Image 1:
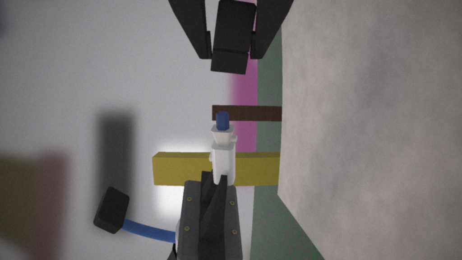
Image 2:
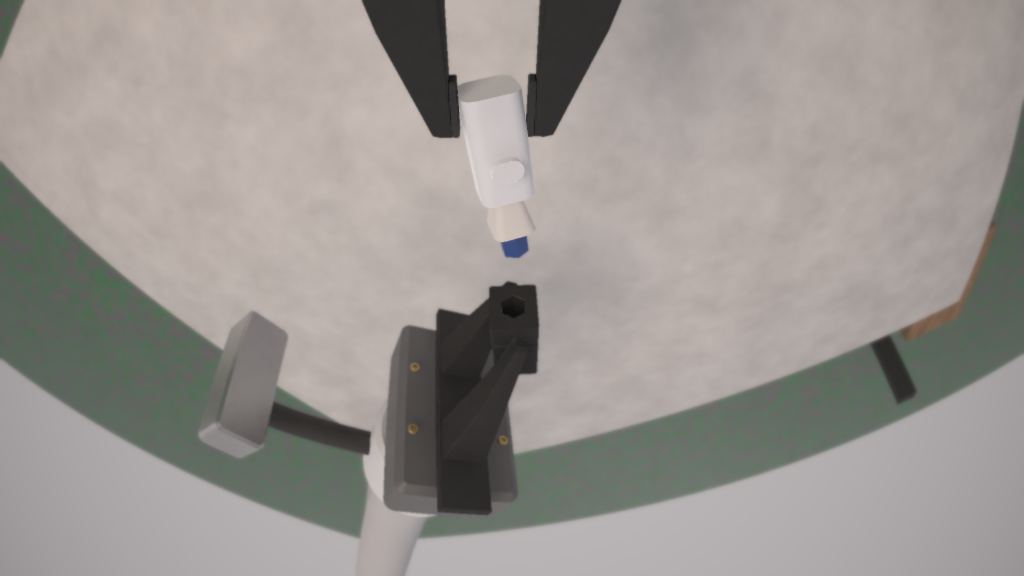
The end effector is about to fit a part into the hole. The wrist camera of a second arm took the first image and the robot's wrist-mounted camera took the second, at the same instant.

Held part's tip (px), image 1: [222, 113]
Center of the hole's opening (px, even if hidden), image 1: [227, 68]
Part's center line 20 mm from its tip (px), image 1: [223, 140]
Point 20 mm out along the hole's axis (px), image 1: [223, 100]
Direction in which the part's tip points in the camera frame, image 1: [-0.01, -0.89, -0.45]
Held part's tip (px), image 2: [515, 249]
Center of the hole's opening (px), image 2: [513, 306]
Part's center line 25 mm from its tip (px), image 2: [503, 182]
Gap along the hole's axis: 3.0 cm
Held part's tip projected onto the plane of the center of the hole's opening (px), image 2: [517, 304]
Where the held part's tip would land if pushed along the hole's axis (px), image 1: [228, 68]
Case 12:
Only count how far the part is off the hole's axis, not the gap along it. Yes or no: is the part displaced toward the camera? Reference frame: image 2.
No
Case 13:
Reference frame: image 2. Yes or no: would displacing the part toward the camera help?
Yes
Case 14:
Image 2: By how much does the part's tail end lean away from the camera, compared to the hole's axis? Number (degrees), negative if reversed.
8
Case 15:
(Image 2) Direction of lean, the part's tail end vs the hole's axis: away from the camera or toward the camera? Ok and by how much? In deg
Away, 8°
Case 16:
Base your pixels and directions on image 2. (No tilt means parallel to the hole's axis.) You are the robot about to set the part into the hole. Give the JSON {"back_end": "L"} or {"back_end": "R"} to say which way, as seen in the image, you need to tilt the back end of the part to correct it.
{"back_end": "R"}
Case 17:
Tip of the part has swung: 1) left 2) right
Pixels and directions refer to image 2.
2
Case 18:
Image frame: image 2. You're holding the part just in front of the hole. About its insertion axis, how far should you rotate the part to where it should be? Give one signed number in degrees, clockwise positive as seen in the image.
+14°
